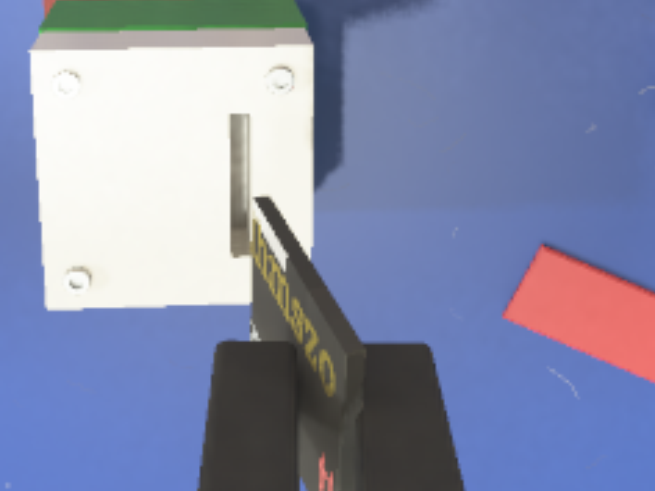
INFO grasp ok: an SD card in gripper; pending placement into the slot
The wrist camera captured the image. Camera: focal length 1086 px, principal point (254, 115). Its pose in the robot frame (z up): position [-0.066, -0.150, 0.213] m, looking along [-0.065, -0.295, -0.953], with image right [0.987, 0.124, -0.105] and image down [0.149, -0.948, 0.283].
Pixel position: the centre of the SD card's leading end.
(258, 281)
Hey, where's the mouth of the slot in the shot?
(240, 187)
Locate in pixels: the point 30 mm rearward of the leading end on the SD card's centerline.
(342, 441)
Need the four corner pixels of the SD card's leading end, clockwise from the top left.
(252, 196), (269, 194), (265, 361), (249, 363)
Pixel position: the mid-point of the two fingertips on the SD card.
(322, 379)
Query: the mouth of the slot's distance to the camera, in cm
18.1 cm
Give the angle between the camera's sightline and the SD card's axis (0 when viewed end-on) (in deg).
36 degrees
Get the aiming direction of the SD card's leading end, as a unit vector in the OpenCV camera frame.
[-0.27, -0.39, 0.88]
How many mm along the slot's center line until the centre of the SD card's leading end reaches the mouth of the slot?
47.6 mm
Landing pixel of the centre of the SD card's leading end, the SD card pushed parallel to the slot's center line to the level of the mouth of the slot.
(239, 157)
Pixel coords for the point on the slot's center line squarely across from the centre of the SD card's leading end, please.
(259, 319)
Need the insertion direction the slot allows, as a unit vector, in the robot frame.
[-0.17, -0.02, -0.99]
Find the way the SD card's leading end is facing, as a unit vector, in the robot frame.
[-0.38, 0.08, -0.92]
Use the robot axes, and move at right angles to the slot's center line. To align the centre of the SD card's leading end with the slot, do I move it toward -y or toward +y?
-y
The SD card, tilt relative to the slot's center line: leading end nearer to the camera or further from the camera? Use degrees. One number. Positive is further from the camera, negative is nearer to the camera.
-9
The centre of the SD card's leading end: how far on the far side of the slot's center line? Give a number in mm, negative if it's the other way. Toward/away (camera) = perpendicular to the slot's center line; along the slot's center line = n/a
-5.1
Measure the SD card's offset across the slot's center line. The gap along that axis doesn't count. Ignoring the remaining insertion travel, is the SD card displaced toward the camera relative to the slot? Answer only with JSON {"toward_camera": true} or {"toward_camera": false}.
{"toward_camera": true}
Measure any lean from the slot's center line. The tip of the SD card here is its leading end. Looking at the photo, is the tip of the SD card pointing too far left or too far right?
It's pointing too far left.
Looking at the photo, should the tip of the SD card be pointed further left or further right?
It should be pointed further right.
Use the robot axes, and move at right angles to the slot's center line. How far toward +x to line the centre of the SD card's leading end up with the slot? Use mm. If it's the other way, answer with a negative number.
0.8
